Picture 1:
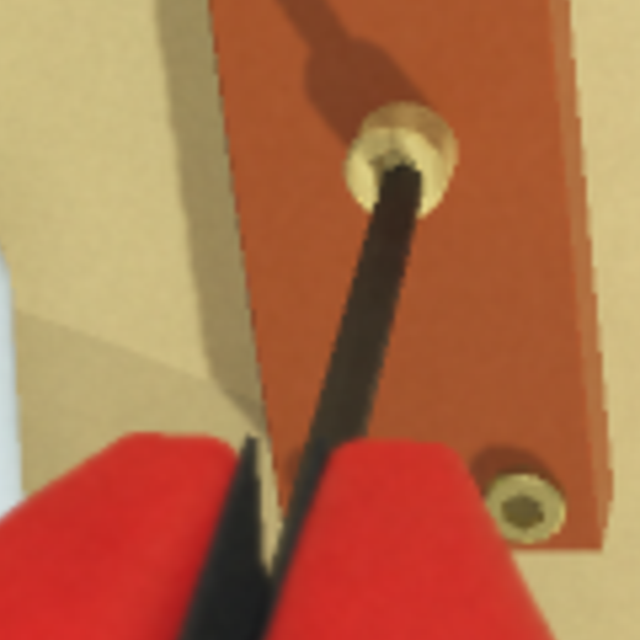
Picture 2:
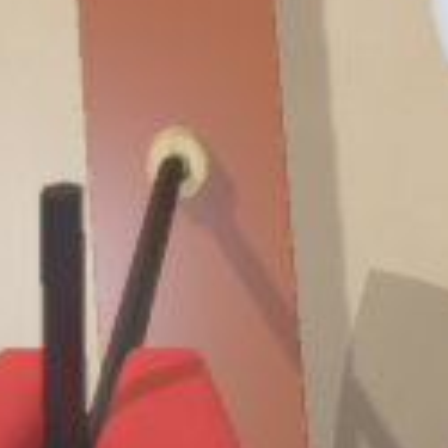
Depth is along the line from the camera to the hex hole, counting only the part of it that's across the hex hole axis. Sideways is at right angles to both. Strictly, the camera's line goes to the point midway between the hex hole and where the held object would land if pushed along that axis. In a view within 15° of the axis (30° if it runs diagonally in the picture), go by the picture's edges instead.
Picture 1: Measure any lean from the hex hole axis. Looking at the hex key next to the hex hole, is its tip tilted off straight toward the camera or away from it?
Its tip is tilted off away from the camera.
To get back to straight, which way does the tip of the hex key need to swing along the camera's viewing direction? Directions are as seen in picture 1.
Toward the camera
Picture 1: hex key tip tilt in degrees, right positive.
-3.3
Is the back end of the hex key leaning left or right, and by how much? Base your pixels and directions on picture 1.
Right, 3.3°
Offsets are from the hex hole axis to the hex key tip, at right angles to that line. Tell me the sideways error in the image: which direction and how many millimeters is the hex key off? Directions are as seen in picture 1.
Right, 1 mm
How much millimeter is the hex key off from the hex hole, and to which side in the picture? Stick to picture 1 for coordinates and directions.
1 mm to the right
